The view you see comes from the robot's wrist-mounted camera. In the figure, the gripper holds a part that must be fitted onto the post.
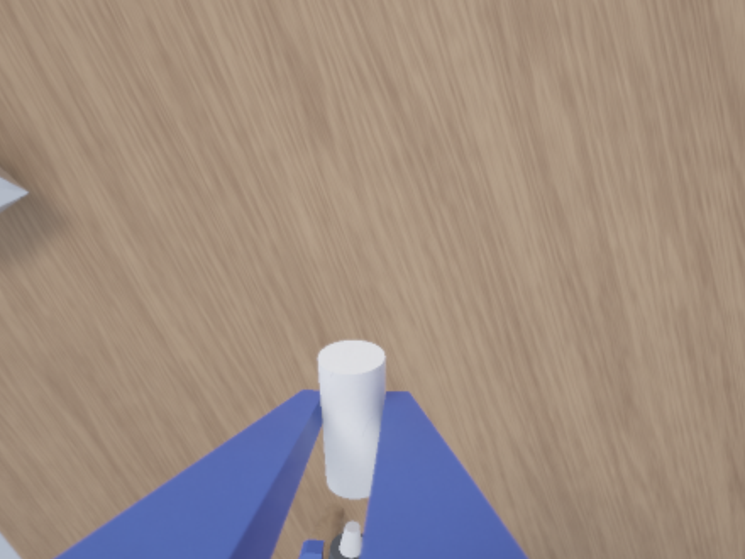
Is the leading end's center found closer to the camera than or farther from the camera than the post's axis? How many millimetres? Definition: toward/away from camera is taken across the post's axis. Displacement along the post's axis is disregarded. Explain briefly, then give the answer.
Leading end at (356, 478), post at (352, 526)
Gap along the axis ≈ 12.1 mm
Pushed straight on, it lands at (353, 509)
Its miss has a component of 17.1 px farther from the camera
Scale that way ≈ 2.94 px/mm
Offset = 17.1 / 2.94 = 5.8 mm
=> 5.8 mm farther
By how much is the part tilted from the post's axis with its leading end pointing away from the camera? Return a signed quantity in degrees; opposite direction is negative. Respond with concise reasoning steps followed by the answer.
Leading end at (356, 478)
30 mm back along its center line: (352, 383)
If it were straight, that would be at (363, 388)
The difference has a component of 5.3 px farther from the camera
At about 2.57 px/mm, that's 5.3 / 2.57 = 2.1 mm
Its back end leans asin(2.1 / 30) = 4° that way, so its leading end points closer to the camera
=> -4
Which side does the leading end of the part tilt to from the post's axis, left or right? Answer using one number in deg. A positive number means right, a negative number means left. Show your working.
Leading end at (356, 478)
30 mm back along its center line: (352, 383)
If it were straight, that would be at (363, 388)
The difference has a component of 11.7 px left
At about 4.19 px/mm, that's 11.7 / 4.19 = 2.8 mm
Its back end leans asin(2.8 / 30) = 5° that way, so its leading end points right
=> 5
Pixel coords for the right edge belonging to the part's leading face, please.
(386, 478)
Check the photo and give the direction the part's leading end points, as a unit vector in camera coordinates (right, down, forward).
[0.01, 0.87, 0.49]
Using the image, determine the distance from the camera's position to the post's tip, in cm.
17.0 cm
